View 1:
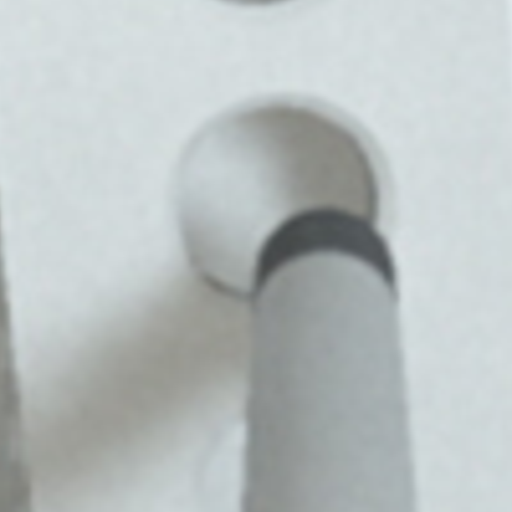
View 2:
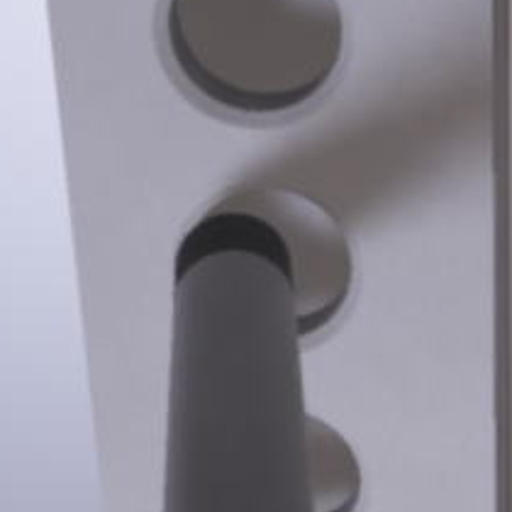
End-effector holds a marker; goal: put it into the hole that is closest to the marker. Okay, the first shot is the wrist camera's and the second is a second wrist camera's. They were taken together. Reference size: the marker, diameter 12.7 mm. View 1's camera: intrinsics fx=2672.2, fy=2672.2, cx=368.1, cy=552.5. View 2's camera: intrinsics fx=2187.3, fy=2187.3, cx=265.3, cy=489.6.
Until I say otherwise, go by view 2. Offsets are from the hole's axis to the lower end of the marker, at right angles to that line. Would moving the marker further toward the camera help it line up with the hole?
No
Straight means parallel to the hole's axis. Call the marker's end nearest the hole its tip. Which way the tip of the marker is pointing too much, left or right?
It points too much to the left.
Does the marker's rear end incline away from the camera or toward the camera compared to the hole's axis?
toward
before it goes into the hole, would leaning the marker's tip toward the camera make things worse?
no
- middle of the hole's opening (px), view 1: (281, 211)
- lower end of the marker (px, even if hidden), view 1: (325, 272)
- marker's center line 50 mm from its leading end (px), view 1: (329, 501)
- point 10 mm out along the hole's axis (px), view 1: (299, 234)
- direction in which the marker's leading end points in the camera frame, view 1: [-0.02, -0.43, 0.90]
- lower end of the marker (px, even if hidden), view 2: (233, 265)
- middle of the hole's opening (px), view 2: (267, 271)
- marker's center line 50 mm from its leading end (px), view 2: (237, 453)
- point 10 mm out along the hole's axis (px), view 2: (253, 310)
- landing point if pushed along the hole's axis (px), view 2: (244, 236)
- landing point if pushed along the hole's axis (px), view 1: (310, 253)
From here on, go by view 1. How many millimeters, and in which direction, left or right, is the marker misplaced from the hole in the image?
2.7 mm, right
